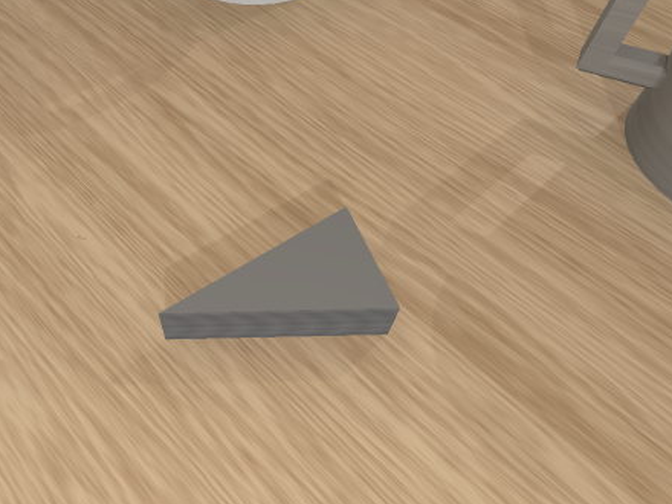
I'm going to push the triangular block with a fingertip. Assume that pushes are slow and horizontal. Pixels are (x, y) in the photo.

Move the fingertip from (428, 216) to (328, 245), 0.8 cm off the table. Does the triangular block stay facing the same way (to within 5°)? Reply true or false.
false

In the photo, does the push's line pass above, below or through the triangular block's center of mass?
Above it

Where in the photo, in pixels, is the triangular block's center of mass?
(300, 288)
